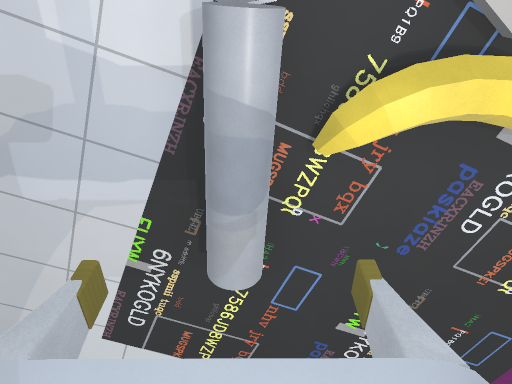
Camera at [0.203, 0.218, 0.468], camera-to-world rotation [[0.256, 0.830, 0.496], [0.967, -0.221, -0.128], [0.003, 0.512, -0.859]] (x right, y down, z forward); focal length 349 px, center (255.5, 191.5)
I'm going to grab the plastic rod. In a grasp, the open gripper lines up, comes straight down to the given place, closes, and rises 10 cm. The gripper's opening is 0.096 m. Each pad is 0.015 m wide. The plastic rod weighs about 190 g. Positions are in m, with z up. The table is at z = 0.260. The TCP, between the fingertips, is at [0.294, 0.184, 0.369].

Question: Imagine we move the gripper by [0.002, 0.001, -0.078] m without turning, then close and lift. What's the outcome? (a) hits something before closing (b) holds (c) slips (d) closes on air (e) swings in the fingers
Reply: c
